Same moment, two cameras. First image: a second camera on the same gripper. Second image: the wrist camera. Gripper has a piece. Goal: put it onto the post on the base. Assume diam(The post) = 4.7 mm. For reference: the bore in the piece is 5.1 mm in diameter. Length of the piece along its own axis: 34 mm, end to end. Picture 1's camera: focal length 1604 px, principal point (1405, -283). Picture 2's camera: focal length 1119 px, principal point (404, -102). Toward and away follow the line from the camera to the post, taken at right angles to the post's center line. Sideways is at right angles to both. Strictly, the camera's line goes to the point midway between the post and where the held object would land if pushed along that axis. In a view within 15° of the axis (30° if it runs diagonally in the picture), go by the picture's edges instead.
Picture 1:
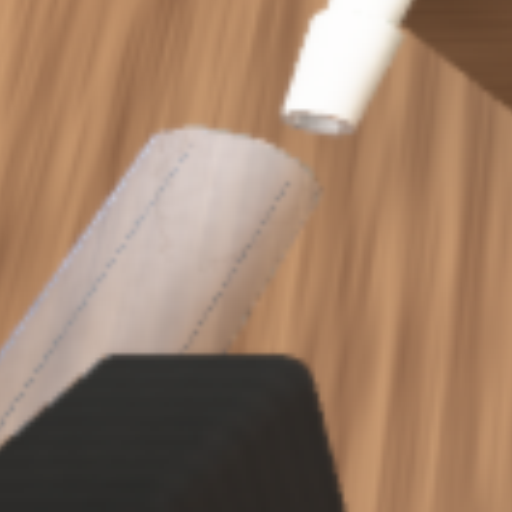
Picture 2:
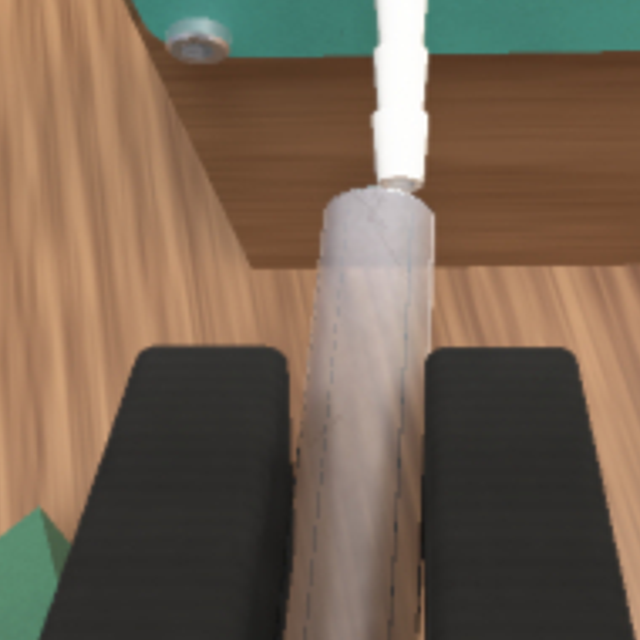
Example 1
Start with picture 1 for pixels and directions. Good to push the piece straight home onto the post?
No. Swing the piece's back end 8 deg right and 7 deg to the far side, pivoting on its leading end. Move the piece 3 mm right and 1 mm to the far side. Then slide it straight on.
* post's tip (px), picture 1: (318, 123)
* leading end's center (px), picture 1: (238, 167)
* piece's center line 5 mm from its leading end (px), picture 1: (182, 253)
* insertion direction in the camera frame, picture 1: [0.00, -0.81, 0.59]
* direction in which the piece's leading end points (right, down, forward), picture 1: [0.05, -0.69, 0.72]
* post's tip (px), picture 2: (400, 184)
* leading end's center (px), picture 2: (379, 215)
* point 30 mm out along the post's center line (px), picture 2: (397, 629)
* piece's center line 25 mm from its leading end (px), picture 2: (351, 583)
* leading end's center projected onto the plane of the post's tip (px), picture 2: (380, 172)
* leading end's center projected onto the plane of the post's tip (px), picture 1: (266, 106)

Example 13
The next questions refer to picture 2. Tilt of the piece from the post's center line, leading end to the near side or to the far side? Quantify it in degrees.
far side, 10 deg

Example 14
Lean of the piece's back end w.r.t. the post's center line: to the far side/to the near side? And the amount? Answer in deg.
near side, 10 deg
